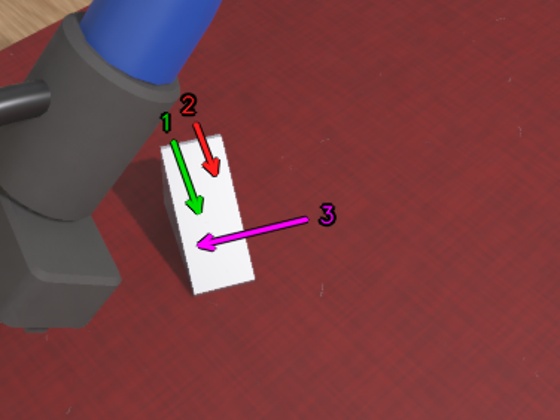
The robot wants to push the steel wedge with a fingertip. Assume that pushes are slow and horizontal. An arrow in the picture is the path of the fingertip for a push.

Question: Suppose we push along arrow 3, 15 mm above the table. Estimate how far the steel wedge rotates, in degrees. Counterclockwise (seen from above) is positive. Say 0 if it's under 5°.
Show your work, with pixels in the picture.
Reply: The push goes from [306, 219] to [200, 245].
In the picture, it goes mostly left.
The center of mass is at [202, 209].
The push's line passes below the center of mass.
Pushing left, below the center of mass, turns it clockwise.
Answer: -46
